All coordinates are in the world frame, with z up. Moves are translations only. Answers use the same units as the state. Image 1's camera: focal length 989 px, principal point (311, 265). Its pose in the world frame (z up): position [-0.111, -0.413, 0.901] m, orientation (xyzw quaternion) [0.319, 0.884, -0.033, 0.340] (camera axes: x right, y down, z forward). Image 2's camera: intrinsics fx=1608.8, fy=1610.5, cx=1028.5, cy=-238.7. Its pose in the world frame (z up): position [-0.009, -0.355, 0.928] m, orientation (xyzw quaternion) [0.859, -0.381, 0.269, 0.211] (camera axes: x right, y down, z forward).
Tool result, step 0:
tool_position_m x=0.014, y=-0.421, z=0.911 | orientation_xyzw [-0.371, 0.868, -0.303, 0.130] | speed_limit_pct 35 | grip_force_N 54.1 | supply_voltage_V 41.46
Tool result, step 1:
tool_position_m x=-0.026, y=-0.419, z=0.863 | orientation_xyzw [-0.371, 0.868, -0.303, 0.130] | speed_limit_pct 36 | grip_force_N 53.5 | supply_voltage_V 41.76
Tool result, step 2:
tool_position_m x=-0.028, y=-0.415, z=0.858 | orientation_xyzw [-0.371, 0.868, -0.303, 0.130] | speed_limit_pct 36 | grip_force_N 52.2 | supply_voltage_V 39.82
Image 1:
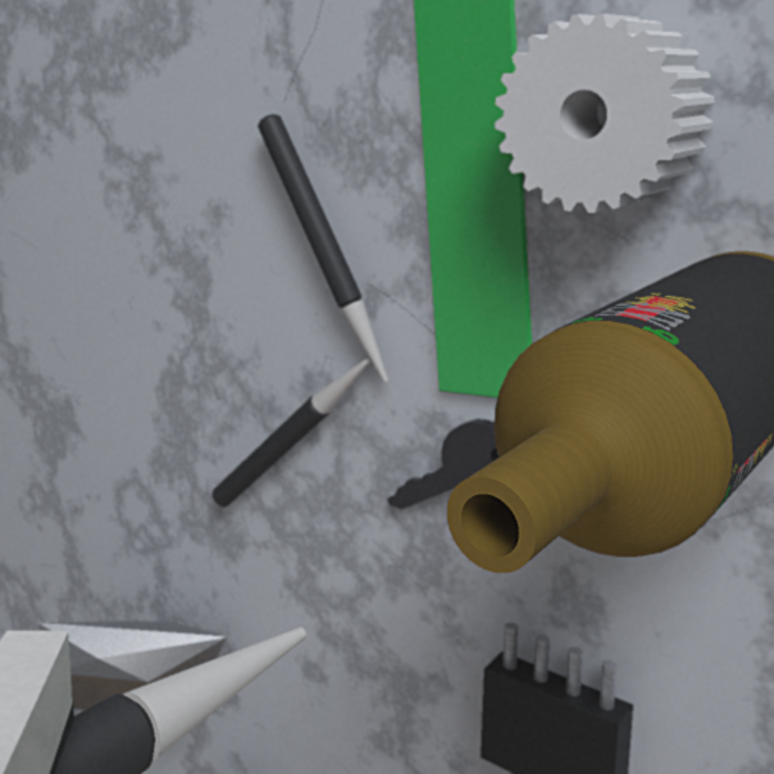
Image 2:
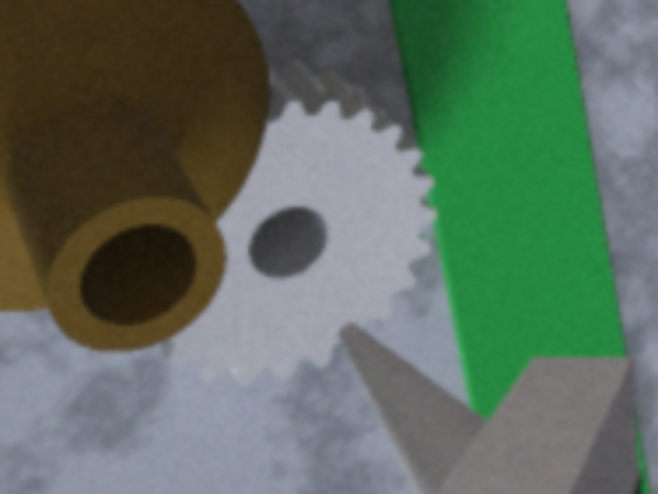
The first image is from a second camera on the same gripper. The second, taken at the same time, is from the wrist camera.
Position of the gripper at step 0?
x=0.014, y=-0.421, z=0.911

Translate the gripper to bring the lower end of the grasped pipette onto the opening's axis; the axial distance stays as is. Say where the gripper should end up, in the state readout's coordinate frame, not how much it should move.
x=-0.037, y=-0.413, z=0.858

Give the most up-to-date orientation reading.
[-0.371, 0.868, -0.303, 0.130]
